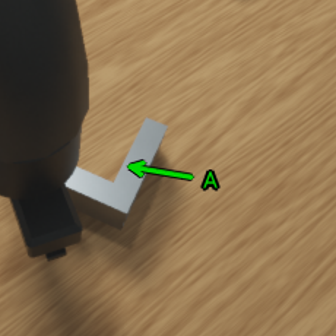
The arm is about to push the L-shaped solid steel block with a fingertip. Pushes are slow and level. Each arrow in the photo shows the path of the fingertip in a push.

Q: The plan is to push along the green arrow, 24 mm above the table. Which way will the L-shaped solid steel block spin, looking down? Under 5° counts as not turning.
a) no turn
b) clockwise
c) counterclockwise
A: c
